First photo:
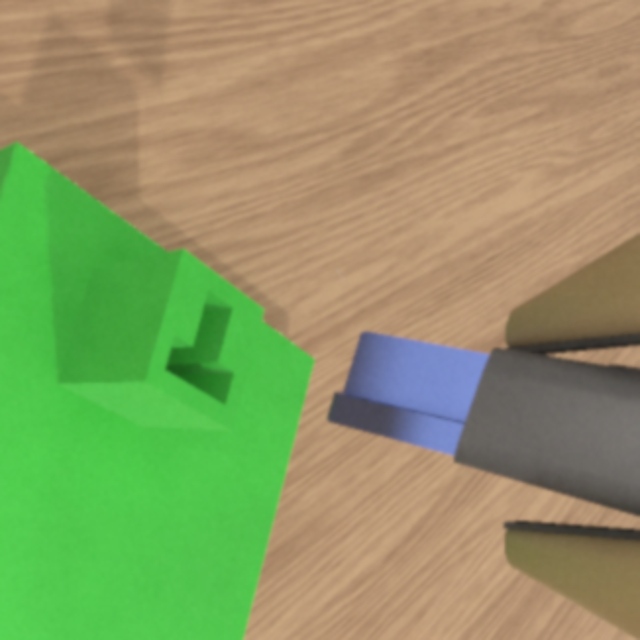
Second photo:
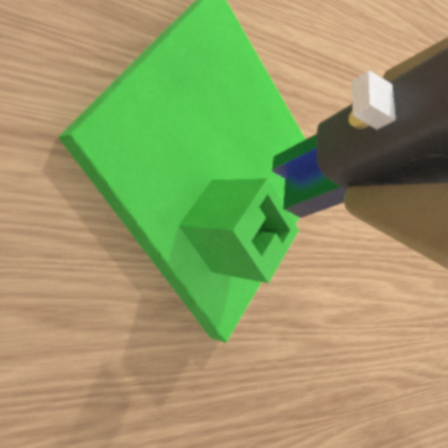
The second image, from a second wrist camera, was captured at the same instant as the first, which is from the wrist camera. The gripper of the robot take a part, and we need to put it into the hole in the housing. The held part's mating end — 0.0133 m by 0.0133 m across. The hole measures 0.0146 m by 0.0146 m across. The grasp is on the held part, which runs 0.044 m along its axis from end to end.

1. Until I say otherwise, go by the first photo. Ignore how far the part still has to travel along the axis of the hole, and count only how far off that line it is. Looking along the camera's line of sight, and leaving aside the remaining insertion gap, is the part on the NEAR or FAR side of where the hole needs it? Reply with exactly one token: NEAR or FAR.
FAR
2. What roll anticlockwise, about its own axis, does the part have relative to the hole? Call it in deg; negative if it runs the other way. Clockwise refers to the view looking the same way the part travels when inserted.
19
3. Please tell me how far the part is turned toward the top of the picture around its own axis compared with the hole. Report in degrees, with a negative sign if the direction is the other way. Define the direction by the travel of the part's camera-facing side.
-19
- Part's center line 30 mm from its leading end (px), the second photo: (416, 137)
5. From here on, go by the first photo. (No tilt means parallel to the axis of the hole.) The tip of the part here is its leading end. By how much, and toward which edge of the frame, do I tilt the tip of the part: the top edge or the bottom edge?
15° toward the bottom edge
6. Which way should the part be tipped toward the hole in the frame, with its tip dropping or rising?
dropping
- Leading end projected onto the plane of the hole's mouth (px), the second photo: (241, 190)
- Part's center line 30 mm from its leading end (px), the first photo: (603, 433)
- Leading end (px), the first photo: (351, 376)
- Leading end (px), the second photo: (291, 190)
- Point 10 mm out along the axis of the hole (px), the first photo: (265, 338)
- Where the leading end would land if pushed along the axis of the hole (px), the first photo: (267, 378)
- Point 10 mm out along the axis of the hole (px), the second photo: (302, 233)
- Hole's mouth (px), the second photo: (268, 230)
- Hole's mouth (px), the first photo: (208, 343)
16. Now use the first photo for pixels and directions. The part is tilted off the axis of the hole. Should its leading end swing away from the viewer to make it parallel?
Yes
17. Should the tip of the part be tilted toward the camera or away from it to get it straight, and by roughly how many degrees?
Away from the camera, 15°
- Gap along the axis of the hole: 15 mm
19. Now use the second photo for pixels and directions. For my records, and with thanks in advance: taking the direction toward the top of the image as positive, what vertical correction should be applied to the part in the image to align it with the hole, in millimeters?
-10 mm
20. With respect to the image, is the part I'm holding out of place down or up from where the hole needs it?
up
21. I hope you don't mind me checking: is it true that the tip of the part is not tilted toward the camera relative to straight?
Yes
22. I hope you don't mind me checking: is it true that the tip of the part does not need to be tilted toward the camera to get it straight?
No
